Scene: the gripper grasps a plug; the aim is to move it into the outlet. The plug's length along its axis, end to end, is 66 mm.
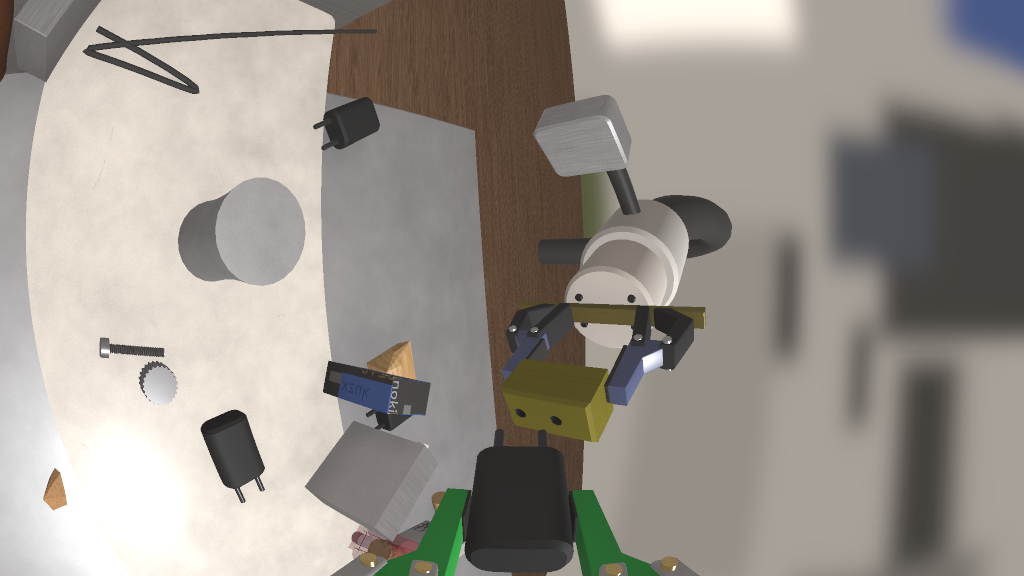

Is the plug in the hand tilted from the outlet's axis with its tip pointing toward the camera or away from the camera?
Away
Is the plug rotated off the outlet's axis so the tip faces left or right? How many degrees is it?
22° left
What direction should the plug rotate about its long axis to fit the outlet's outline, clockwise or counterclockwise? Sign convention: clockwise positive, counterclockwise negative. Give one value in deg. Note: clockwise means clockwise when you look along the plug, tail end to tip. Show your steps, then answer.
Across its tip, its midline runs from (495, 431) to (546, 432)
Matched to the outlet, that would run from (496, 435) to (546, 427)
So it's rolled about 14° clockwise
Answer: -14
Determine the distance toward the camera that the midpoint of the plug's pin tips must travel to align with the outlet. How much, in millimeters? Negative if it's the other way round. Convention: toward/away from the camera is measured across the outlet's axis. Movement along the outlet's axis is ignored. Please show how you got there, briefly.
Tip at (521, 432), outlet at (537, 416)
Gap along the axis ≈ 11.3 mm
Pushed straight in, it lands at (532, 415)
Its miss has a component of 1.2 px away from the camera
Scale that way ≈ 1.19 px/mm
Offset = 1.2 / 1.19 = 1.0 mm
Answer: 1.0
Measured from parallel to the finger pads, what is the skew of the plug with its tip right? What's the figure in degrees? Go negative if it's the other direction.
0
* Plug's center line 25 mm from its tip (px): (520, 473)
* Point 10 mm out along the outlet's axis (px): (527, 432)
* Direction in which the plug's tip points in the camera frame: [0.03, -0.36, 0.93]
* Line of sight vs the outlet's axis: 56°
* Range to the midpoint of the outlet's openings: 17.8 cm
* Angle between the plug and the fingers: 21°
